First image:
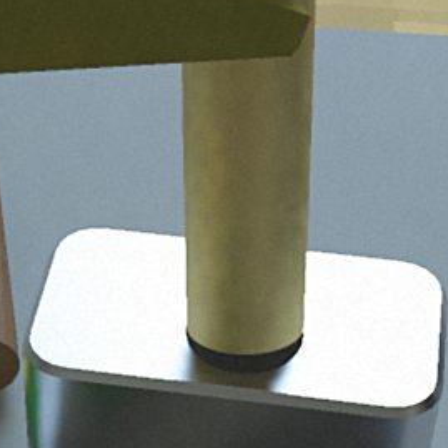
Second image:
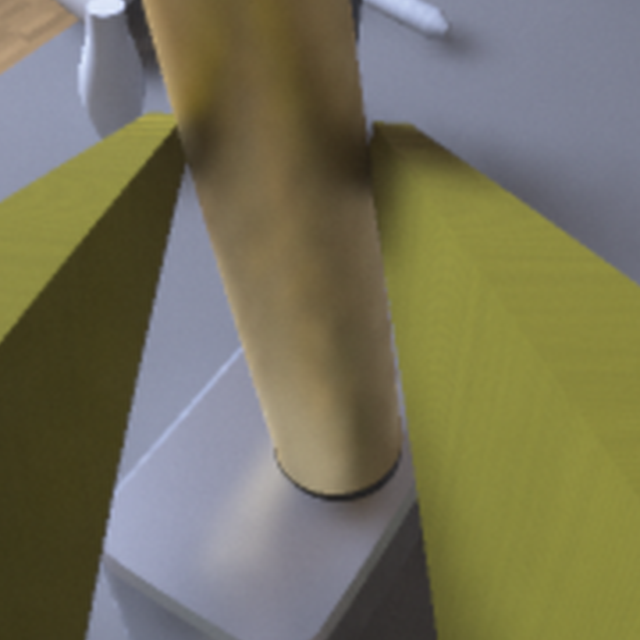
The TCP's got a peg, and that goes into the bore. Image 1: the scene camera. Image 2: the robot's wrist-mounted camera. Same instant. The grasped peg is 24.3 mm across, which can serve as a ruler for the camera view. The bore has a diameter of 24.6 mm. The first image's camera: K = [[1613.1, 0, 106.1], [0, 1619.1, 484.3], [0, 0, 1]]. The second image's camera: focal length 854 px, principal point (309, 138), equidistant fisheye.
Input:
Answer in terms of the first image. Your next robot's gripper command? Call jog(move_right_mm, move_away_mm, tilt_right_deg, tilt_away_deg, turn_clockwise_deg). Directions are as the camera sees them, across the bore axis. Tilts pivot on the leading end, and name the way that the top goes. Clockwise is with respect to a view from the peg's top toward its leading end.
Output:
jog(0.0, 0.0, 4, -11, 0)
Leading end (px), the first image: (245, 323)
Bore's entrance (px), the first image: (244, 332)
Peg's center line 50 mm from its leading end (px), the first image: (247, 89)
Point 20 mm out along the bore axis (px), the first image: (250, 255)
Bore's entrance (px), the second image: (337, 446)
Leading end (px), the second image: (339, 439)
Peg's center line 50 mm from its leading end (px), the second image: (299, 254)
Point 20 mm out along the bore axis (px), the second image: (347, 387)
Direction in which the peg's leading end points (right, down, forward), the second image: [0.14, 0.80, 0.59]
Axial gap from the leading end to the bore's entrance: 3 mm
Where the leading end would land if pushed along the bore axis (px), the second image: (337, 446)
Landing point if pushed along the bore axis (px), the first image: (244, 332)
